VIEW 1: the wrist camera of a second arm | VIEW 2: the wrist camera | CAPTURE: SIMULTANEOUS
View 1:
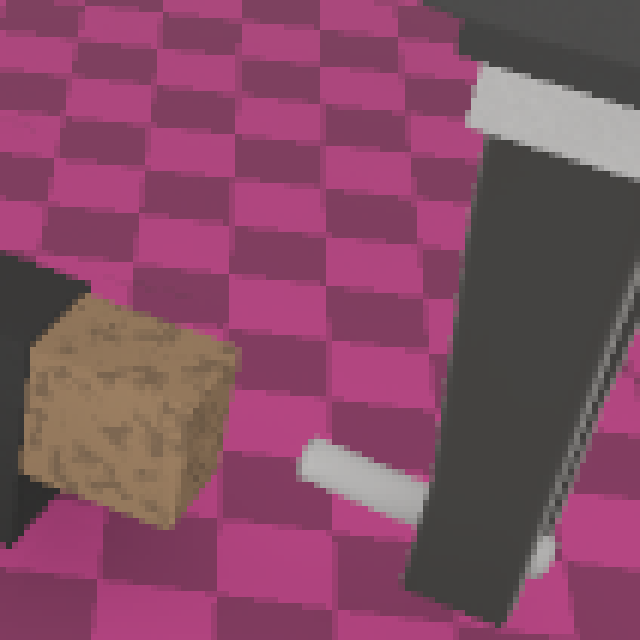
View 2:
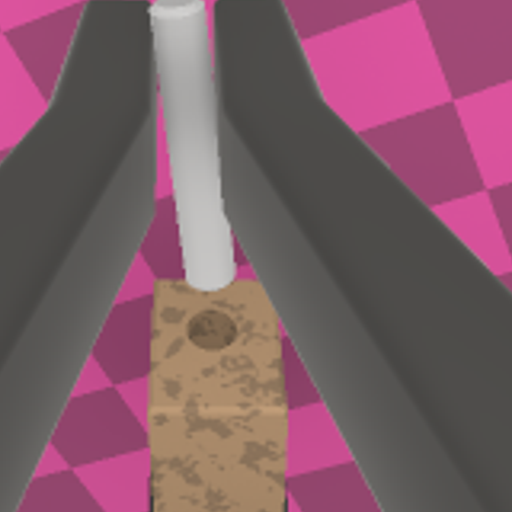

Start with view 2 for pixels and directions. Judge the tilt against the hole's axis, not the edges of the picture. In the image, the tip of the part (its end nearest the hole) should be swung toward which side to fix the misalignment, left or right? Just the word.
left
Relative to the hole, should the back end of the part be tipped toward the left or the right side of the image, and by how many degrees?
Toward the right side, 5 degrees
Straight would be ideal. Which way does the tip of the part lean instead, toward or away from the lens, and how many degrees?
Toward the lens, 8°
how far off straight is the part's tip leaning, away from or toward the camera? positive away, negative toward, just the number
-8°
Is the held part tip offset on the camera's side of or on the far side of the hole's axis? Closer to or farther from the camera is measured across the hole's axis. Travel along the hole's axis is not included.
camera's side
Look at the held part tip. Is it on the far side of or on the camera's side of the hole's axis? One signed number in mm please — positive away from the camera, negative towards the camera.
-5
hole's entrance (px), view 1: x=206, y=447
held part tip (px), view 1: x=303, y=454
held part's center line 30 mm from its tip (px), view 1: x=490, y=535
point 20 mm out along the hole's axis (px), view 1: x=325, y=493
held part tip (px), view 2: x=211, y=279
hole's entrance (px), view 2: x=211, y=329
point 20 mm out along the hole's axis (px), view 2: x=210, y=224
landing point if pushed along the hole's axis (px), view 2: x=212, y=359
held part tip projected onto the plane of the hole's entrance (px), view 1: x=211, y=420
